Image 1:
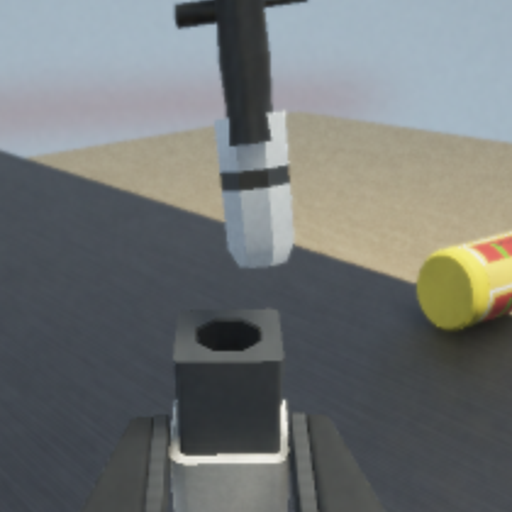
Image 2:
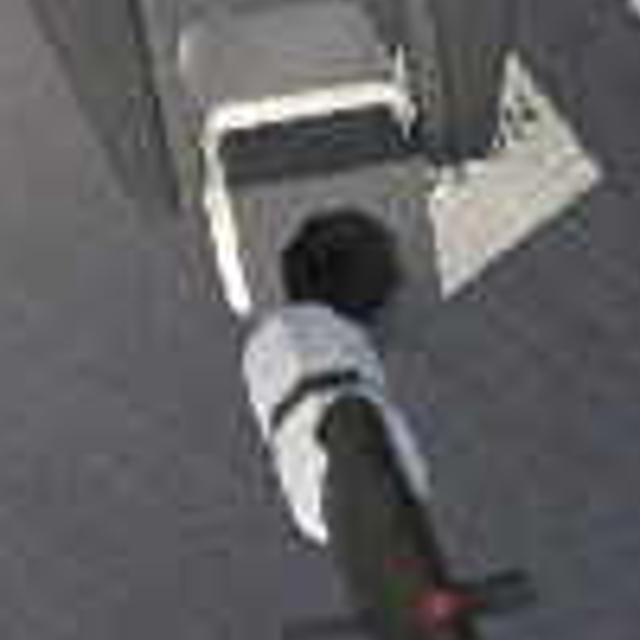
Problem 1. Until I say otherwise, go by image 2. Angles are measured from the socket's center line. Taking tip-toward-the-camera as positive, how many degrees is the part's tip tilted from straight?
14 degrees
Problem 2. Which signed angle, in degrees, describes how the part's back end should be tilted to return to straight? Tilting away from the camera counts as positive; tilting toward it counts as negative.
-14°
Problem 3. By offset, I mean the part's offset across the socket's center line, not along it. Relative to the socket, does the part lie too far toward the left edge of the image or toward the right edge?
It lies too far toward the left edge.
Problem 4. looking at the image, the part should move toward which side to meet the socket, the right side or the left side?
the right side
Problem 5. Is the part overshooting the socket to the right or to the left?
left
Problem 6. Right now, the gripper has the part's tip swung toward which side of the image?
Left
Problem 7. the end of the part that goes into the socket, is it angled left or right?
left
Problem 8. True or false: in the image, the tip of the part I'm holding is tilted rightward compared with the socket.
False
